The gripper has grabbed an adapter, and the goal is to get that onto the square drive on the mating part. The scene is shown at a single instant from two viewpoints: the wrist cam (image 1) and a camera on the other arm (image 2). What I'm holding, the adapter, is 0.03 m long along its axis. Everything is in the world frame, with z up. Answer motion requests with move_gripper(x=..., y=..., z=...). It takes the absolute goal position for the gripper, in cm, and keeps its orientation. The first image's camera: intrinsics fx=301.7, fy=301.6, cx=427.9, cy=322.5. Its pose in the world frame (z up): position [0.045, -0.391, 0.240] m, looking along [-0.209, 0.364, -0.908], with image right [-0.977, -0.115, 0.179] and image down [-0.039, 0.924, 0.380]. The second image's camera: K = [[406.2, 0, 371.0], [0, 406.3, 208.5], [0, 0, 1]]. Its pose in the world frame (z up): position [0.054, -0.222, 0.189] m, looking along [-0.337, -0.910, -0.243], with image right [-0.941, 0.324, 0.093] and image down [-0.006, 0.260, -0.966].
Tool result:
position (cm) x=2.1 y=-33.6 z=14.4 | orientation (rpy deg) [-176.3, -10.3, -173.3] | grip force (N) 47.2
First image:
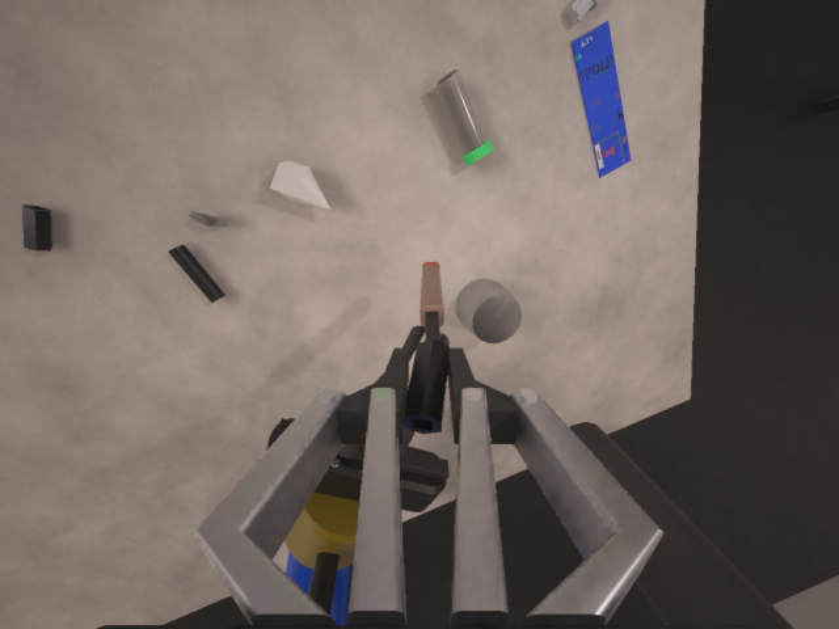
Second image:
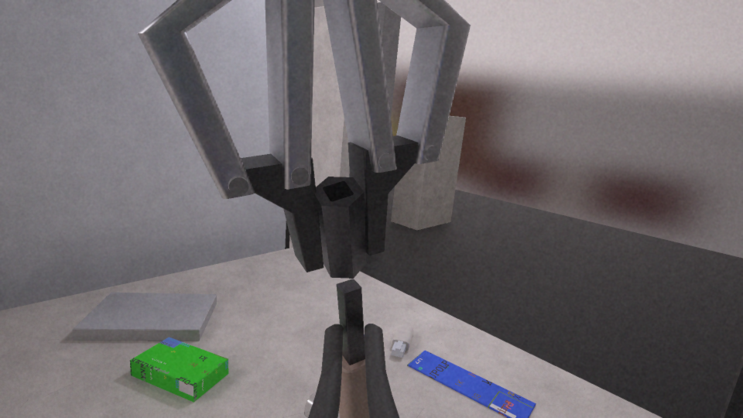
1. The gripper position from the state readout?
x=2.1 y=-33.6 z=14.4
